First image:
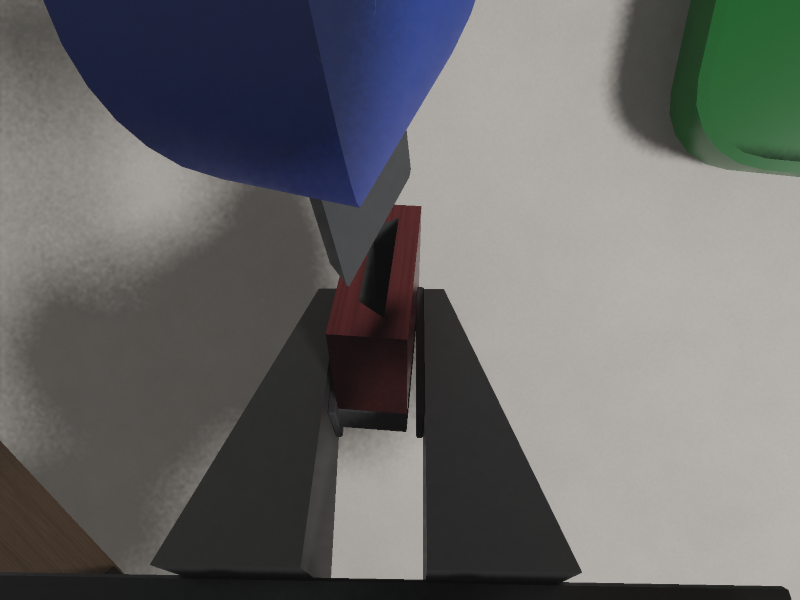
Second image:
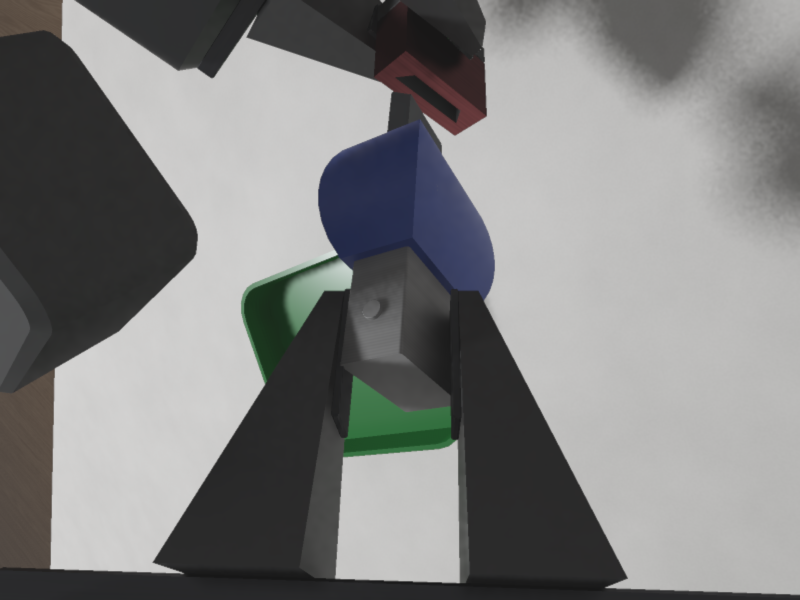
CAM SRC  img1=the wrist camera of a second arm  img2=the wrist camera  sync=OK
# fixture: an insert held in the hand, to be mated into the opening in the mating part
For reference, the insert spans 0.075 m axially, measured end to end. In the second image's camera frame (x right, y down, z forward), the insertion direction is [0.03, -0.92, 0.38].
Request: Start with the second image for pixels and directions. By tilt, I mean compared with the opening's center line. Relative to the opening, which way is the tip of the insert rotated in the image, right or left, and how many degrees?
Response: Right, 1.6 degrees
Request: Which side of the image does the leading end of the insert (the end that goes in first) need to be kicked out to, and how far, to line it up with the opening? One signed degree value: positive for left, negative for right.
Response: 1.6°
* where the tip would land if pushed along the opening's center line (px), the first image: (373, 282)
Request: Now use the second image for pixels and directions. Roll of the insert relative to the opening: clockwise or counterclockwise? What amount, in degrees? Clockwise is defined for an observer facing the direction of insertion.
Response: clockwise, 16.9 degrees
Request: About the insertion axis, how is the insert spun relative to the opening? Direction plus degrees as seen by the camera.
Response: CW 16.9°
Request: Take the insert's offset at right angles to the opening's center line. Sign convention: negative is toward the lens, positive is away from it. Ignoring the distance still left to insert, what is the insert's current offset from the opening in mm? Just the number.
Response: -3.9
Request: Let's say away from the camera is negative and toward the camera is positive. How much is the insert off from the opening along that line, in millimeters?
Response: +3.9 mm
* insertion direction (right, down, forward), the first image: [0.00, 0.69, 0.72]
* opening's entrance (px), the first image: (379, 262)
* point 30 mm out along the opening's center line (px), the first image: (372, 90)
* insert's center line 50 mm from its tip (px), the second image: (410, 279)
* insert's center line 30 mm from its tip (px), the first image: (327, 19)
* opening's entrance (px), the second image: (432, 97)
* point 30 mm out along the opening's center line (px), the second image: (431, 188)
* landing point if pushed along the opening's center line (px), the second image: (421, 87)
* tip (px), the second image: (420, 122)
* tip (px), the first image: (370, 225)
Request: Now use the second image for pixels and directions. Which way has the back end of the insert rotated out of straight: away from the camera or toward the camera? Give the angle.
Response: Toward the camera, 8.9°
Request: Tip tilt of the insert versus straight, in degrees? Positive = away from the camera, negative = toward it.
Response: +8.9°
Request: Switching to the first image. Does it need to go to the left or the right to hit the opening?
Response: right
